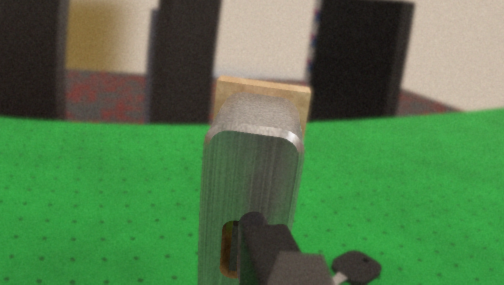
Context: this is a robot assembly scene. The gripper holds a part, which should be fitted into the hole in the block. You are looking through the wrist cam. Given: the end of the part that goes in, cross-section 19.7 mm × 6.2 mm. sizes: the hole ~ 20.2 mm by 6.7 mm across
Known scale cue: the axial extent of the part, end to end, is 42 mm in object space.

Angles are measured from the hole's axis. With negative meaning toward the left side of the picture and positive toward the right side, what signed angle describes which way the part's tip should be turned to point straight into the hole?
+13.5°
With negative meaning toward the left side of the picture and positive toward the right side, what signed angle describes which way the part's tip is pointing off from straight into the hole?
-13.5°
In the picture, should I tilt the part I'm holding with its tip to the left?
No
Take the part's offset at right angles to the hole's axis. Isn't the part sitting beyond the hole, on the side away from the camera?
No
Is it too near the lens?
Yes
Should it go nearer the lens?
No
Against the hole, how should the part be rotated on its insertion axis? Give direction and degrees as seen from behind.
Clockwise 2.8°
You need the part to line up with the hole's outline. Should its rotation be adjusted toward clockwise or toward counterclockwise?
It should be adjusted toward clockwise.
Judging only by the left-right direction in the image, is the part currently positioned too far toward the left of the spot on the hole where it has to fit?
No
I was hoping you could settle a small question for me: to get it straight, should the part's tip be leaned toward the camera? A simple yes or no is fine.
Yes
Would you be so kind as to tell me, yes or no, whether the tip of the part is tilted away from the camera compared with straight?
Yes
